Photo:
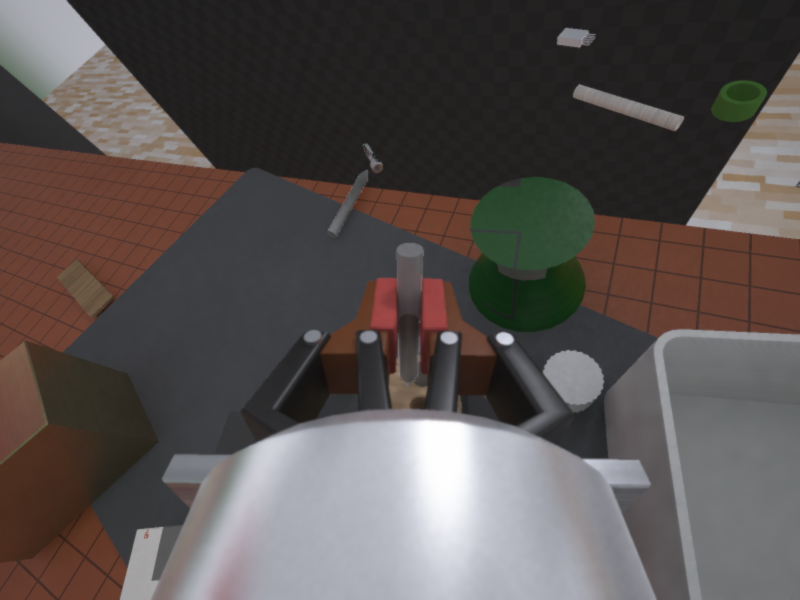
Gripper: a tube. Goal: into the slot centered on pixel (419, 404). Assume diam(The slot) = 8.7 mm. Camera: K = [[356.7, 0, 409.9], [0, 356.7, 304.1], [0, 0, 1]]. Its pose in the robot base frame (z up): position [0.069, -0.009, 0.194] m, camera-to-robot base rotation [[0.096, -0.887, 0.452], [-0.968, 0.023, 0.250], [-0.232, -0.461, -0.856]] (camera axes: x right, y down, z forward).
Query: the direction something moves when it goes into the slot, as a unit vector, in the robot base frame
[-0.34, 0.00, -0.94]
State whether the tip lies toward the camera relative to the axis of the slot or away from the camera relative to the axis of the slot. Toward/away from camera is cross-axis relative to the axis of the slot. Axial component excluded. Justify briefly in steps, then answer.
Tip at (408, 385), slot at (419, 404)
Gap along the axis ≈ 8.2 mm
Pushed straight in, it lands at (411, 396)
Its miss has a component of 10.3 px away from the camera
Scale that way ≈ 1.98 px/mm
Offset = 10.3 / 1.98 = 5.2 mm
Answer: Away
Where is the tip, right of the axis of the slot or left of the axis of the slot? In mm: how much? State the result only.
1.9 mm left
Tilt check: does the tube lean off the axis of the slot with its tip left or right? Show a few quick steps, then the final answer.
Tip at (408, 385)
50 mm back along its center line: (409, 291)
If it were straight, that would be at (379, 295)
The difference has a component of 29.9 px right
At about 3.05 px/mm, that's 29.9 / 3.05 = 9.8 mm
Its tail end leans asin(9.8 / 50) = 11° that way, so its tip points left
Answer: Left
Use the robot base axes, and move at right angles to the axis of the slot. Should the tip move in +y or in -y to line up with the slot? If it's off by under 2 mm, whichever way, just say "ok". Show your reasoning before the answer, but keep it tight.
Move right ≈ 1.9 mm, along [0.39, -0.91, -0.14]
Move away from the camera ≈ -5.2 mm, along [0.86, 0.41, -0.31]
y: 1.9 × -0.91 + -5.2 × 0.41 = -3.9 mm
Answer: -y
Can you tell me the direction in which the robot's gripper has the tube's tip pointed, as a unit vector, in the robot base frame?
[-0.38, 0.19, -0.90]
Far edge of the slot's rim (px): (416, 396)
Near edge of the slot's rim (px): (421, 413)
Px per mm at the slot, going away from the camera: 2.0
